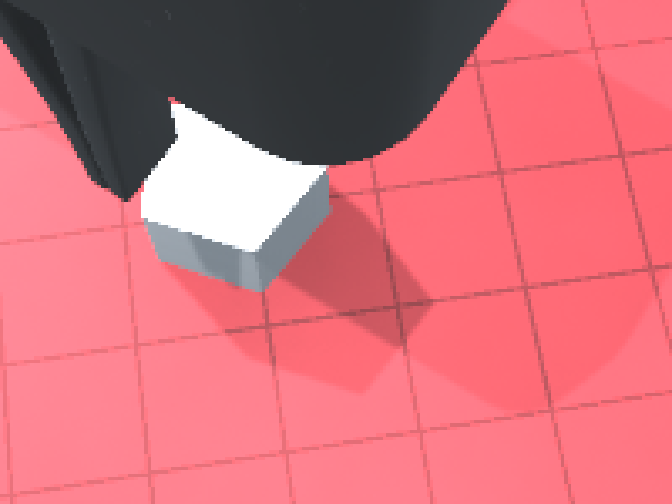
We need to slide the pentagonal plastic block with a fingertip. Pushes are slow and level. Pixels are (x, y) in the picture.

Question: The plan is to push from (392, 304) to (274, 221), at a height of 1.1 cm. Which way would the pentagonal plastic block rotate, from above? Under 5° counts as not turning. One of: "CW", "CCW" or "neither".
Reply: neither
